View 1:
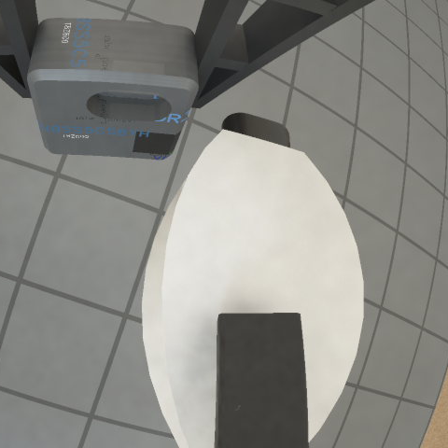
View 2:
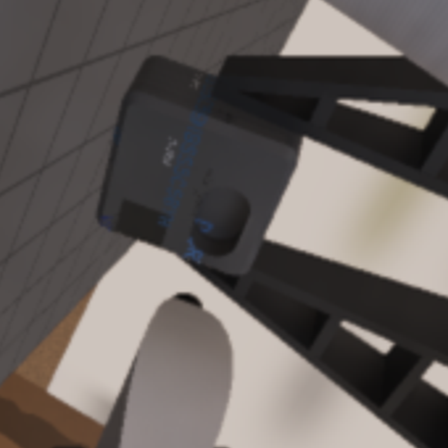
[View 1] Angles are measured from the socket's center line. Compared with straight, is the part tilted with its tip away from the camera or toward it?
It's tilted with its tip away from the camera.

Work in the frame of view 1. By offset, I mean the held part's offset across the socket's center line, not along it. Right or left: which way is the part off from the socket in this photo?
It's off to the right.

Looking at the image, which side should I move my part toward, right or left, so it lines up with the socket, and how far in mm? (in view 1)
Left, 26.2 mm

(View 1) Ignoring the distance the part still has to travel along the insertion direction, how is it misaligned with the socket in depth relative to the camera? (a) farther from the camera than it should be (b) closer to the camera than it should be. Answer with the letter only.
a

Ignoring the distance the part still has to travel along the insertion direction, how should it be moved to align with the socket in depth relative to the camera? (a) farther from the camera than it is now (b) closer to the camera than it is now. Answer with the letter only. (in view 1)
b

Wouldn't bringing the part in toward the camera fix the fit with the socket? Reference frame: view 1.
Yes

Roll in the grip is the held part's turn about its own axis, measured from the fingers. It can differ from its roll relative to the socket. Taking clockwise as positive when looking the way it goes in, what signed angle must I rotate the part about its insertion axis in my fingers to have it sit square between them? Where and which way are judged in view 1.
-18°

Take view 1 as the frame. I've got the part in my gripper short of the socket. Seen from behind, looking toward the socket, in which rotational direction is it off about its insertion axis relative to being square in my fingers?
Clockwise

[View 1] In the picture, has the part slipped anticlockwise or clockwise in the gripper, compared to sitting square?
clockwise

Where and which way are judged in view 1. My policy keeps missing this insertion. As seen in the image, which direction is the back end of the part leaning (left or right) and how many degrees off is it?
Left, 4 degrees

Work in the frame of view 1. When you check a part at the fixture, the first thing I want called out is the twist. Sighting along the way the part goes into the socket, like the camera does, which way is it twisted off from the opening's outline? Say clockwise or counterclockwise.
clockwise

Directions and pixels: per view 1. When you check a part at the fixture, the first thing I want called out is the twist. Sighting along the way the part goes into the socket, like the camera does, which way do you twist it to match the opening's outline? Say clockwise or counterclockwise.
counterclockwise
